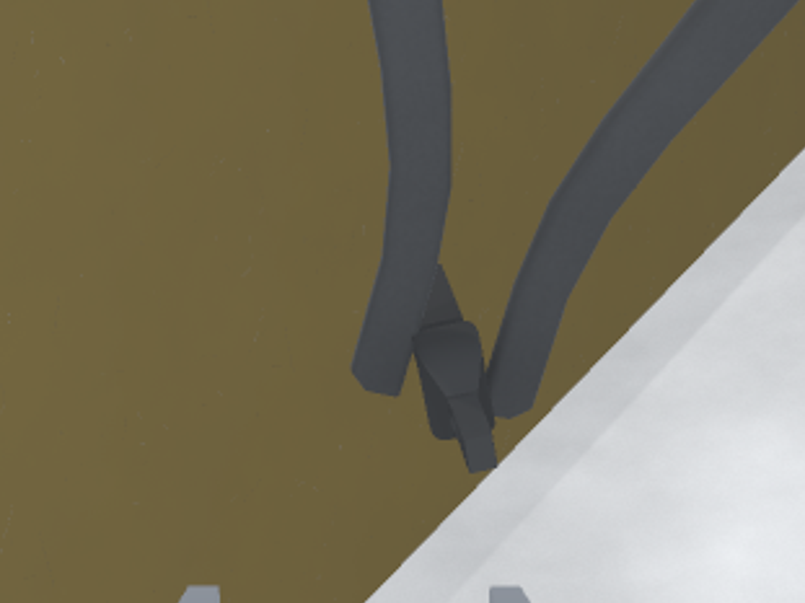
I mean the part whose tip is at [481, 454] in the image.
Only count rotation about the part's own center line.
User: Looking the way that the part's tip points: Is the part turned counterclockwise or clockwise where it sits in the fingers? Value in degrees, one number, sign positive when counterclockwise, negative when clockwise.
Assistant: -26

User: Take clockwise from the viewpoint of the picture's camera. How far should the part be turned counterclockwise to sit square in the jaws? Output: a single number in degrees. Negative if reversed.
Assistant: -26
